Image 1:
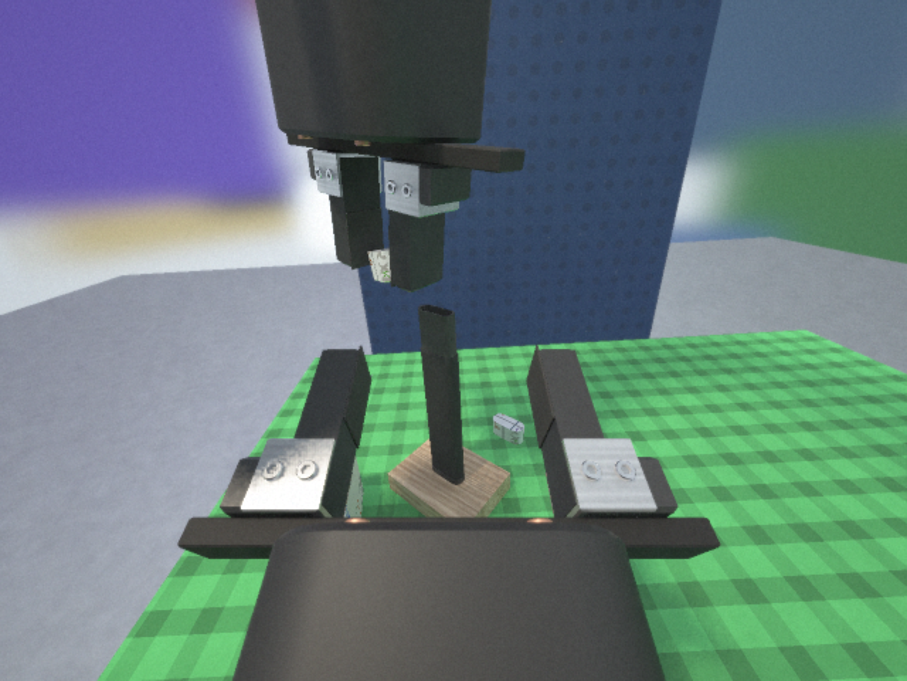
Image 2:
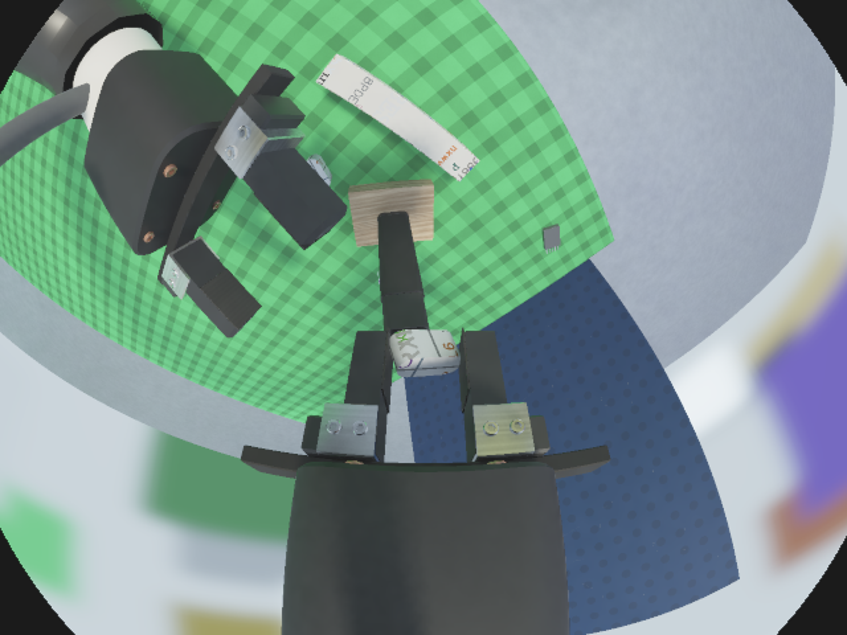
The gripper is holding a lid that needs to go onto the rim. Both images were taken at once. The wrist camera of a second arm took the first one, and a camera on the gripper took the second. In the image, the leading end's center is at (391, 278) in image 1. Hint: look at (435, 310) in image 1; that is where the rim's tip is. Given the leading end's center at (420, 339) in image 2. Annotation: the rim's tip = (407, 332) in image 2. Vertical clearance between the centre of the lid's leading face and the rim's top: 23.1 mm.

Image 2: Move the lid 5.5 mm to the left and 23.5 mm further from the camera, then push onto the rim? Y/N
No. Swing the lid's back end 10.2 degrees to the left, pivoting on its leading end. Turn it 22.3 degrees anticlockwise, as seen from its back end. Then make that move, and guide it straight on.
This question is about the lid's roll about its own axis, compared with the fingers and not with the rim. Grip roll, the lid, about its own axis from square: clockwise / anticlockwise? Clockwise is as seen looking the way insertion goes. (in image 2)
Clockwise
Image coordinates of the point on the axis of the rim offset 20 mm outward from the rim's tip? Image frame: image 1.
(433, 273)
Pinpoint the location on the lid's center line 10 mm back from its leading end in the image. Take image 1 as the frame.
(386, 257)
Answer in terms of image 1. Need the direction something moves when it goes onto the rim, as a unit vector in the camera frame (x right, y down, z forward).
[0.05, 0.91, 0.42]
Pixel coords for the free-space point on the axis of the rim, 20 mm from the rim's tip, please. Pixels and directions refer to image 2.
(411, 365)
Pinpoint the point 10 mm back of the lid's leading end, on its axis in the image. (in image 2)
(428, 359)
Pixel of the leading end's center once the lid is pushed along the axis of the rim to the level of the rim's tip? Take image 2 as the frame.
(413, 299)
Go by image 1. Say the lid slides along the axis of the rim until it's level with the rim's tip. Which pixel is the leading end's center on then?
(397, 323)
